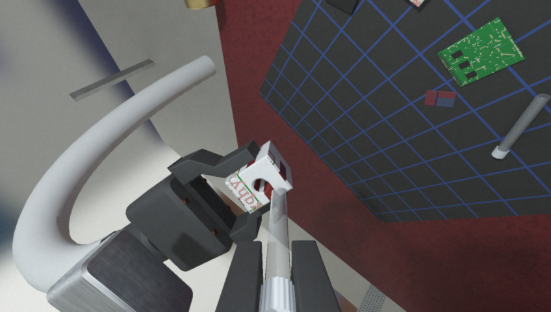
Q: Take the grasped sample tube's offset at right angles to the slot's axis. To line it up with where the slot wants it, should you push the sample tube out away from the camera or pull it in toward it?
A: Pull in

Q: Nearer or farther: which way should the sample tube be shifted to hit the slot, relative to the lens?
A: Nearer

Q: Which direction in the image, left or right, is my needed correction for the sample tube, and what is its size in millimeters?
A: Left, 13 mm

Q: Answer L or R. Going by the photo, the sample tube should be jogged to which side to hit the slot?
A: L
